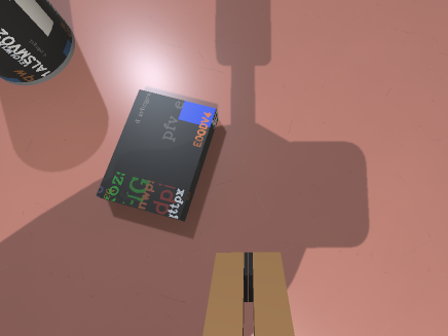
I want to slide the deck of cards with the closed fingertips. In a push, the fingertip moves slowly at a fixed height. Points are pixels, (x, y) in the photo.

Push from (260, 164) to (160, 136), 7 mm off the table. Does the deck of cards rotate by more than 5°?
Yes
